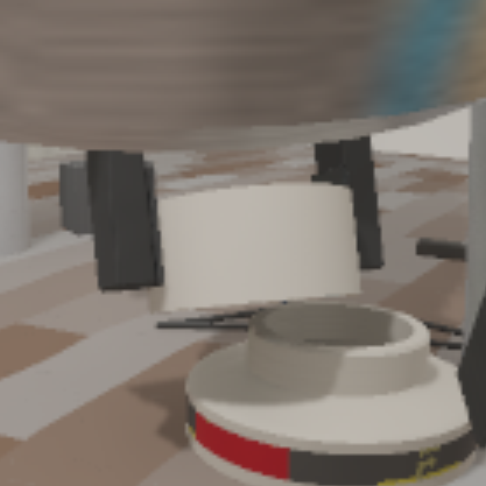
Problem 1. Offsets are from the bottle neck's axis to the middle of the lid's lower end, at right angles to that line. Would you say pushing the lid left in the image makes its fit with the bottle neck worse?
Yes
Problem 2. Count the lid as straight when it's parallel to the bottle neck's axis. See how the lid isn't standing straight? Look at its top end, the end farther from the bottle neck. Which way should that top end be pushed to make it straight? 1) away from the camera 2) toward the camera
2
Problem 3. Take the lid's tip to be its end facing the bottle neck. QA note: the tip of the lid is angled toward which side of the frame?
Right
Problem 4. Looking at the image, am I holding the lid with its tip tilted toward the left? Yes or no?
No
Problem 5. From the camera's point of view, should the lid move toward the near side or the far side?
Toward the far side.
